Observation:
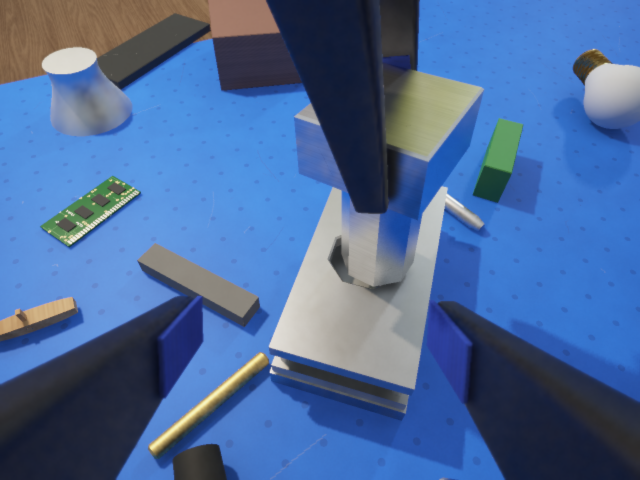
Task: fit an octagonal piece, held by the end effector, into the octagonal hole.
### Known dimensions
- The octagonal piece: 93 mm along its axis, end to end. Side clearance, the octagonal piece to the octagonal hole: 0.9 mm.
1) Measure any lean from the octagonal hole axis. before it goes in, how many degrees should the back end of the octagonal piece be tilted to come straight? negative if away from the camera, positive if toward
+2.9°
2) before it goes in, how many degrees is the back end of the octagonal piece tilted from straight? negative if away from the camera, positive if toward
-2.9°
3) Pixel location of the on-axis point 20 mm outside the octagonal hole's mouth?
[370, 232]
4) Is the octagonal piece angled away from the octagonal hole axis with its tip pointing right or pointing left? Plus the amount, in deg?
Right, 3.9°
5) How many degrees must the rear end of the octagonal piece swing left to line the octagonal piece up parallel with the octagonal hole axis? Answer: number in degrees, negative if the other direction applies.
-3.9
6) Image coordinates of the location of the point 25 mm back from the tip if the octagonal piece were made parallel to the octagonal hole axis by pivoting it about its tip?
[383, 229]
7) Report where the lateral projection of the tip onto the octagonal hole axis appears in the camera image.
[366, 254]
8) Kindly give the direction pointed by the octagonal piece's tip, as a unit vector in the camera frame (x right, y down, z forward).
[0.03, 0.68, 0.73]
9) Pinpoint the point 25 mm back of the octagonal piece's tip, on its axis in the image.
[380, 226]
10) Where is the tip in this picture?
[376, 259]
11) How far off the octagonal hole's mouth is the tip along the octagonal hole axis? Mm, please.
1.6 mm
